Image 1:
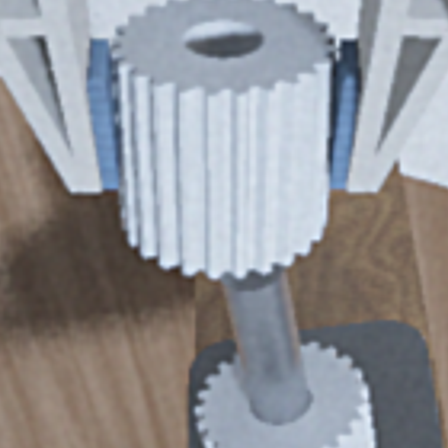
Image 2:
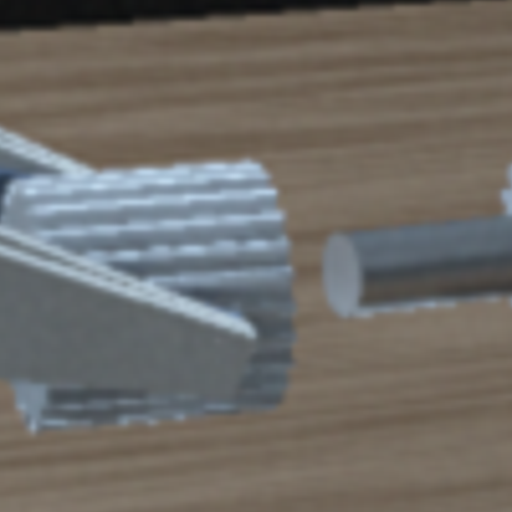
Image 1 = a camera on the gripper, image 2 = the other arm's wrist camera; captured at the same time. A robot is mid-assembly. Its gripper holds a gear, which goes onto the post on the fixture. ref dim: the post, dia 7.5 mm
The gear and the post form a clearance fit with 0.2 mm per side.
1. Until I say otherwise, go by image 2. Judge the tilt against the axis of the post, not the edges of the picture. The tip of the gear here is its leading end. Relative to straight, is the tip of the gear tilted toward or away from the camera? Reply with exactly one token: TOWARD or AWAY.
TOWARD
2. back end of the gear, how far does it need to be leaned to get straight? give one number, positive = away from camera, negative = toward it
-10°
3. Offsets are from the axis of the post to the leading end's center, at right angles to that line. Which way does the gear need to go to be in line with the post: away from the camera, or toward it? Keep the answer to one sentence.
It needs to go away from the camera.
